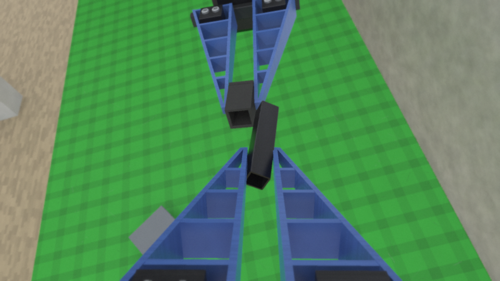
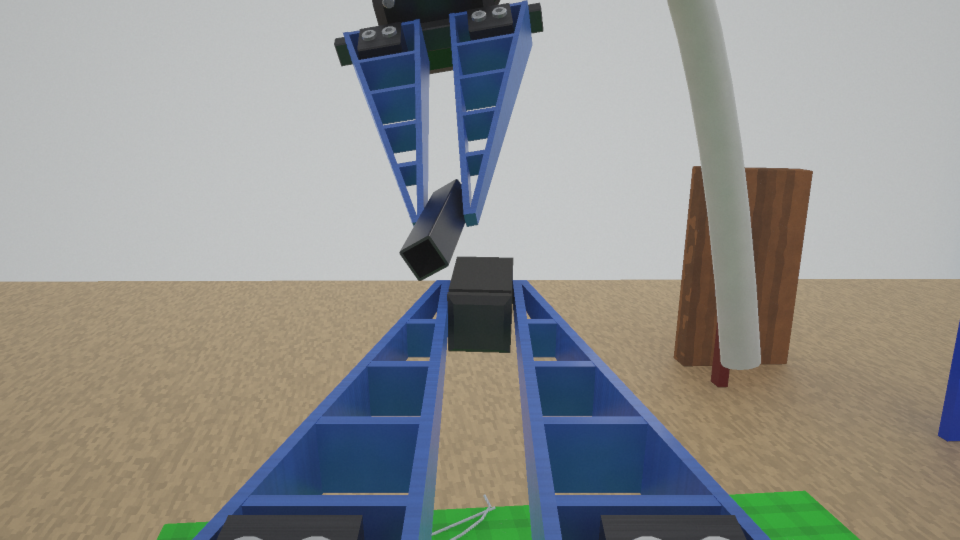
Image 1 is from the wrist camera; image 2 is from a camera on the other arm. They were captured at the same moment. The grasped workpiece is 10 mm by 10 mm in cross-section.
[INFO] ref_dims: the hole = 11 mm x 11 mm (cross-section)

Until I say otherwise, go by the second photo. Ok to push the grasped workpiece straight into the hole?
Not yet. Tilt the grasped workpiece's rear end 3° left and 3° to the far side, pivoting on its tip. Roll it 32° counterclockwise, as seen from its rear end. Move the grasped workpiece 17.1 mm right and 1.9 mm to the far side. Then slide it straight in.
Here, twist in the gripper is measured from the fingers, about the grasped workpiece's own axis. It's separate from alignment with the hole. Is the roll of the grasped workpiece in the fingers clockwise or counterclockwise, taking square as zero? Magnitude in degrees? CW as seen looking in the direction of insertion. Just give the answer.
clockwise, 23°
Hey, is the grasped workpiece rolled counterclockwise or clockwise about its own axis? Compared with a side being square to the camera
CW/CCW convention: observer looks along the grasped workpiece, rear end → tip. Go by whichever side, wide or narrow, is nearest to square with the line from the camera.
counterclockwise
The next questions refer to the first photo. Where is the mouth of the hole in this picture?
(240, 118)
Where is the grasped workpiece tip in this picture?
(267, 109)
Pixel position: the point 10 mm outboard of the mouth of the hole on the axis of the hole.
(238, 131)
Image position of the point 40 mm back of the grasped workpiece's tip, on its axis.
(258, 166)
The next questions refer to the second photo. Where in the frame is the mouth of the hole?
(485, 282)
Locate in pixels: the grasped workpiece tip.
(424, 258)
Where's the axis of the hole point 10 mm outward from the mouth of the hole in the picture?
(487, 268)
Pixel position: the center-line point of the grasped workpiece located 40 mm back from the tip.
(448, 207)
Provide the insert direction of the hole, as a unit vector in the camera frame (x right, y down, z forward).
[-0.06, 0.38, -0.92]
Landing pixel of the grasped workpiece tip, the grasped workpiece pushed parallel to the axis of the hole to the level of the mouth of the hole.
(423, 260)
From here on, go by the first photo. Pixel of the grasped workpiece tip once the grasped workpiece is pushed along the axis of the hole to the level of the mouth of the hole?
(267, 108)
